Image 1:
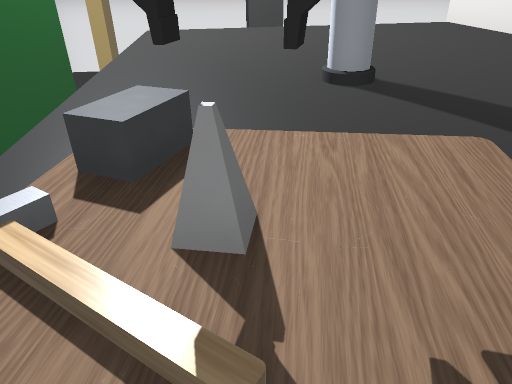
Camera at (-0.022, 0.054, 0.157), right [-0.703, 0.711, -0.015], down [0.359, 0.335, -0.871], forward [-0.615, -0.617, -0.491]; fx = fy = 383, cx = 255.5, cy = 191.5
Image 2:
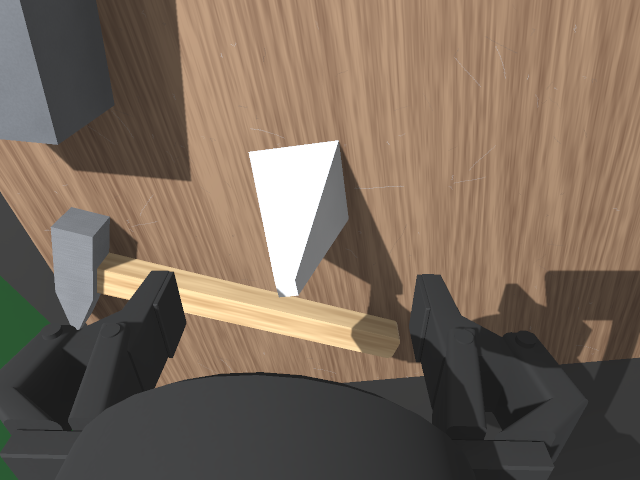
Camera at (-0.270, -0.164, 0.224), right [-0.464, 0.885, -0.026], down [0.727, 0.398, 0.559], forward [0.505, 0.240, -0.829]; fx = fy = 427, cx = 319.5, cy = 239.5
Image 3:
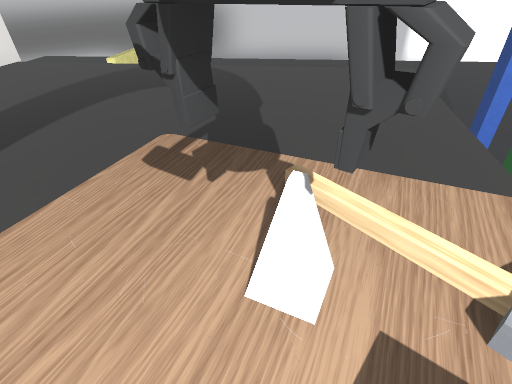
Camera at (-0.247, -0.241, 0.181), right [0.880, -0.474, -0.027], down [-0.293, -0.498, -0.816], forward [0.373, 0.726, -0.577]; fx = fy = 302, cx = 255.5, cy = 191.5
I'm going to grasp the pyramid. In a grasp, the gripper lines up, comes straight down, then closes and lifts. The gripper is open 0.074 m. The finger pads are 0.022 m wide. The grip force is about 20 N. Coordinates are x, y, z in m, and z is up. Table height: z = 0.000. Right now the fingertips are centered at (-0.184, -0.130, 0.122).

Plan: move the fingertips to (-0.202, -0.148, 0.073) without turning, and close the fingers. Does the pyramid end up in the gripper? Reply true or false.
false
